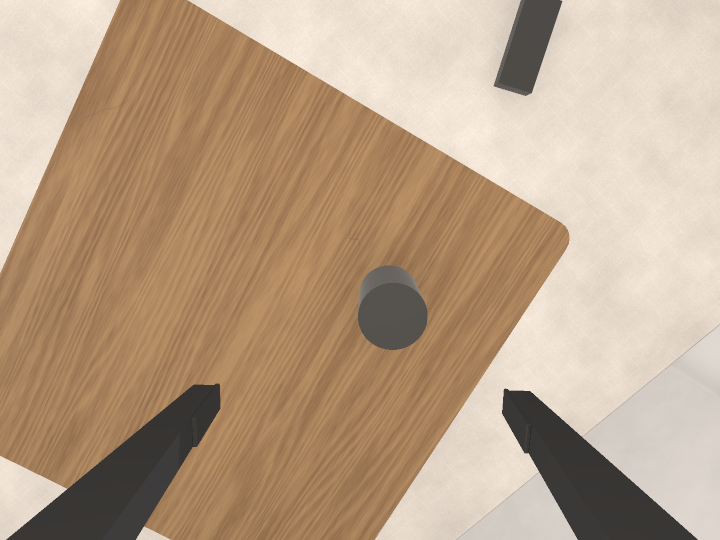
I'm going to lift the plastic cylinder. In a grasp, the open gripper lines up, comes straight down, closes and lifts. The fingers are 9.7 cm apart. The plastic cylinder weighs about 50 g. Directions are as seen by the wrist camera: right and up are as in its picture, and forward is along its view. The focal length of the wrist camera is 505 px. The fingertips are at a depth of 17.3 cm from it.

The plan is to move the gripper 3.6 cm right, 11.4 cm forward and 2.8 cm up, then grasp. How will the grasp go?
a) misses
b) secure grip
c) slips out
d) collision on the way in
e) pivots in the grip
b

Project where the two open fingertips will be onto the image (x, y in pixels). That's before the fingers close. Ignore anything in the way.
(338, 297) and (509, 300)

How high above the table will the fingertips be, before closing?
3.3 cm
